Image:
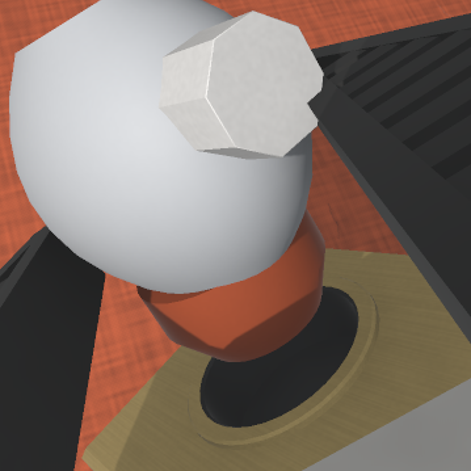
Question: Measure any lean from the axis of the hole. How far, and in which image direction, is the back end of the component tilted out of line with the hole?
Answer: 3.9° to the right

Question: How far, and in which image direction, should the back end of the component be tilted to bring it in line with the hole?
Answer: 3.9° to the left

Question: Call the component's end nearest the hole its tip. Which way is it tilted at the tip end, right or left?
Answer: left

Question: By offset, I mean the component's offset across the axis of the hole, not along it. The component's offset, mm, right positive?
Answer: 2 mm

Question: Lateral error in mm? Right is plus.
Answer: 2 mm

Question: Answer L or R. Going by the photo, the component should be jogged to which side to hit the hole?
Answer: L

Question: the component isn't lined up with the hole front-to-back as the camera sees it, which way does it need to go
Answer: back, away from the camera

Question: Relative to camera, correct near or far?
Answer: Far

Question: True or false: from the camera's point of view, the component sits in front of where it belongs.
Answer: True
